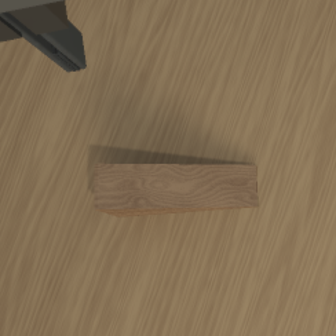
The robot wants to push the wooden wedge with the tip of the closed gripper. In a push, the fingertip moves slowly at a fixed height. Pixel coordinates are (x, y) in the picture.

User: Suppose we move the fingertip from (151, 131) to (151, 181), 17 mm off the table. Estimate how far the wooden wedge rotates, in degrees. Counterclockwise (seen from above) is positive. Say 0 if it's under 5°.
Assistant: 16
